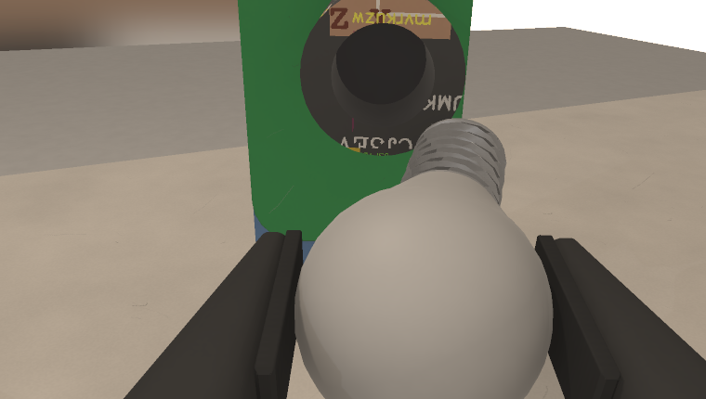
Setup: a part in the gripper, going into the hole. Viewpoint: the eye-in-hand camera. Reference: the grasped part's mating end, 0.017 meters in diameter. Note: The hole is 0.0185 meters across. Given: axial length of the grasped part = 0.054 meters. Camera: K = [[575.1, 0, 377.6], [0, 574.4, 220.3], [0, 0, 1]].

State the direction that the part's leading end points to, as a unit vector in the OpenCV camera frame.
[0.24, -0.63, 0.74]

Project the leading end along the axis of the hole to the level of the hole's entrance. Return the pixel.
(456, 148)

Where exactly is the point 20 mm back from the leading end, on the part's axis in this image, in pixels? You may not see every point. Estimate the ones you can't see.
(442, 227)

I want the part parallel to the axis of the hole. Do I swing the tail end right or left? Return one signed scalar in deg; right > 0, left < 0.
19

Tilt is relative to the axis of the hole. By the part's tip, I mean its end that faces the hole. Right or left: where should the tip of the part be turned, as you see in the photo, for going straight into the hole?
left

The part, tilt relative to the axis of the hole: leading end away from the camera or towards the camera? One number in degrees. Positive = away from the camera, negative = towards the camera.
-10

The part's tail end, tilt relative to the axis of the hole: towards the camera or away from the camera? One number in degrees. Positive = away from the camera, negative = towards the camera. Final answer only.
10

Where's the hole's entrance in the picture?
(382, 77)

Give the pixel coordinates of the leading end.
(459, 156)

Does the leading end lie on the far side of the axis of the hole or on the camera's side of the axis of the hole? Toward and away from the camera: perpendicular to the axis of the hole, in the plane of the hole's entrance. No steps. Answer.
Far side

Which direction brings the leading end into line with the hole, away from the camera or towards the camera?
Towards

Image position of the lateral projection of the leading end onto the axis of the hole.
(383, 83)

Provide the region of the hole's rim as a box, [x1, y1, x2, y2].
[331, 23, 434, 127]
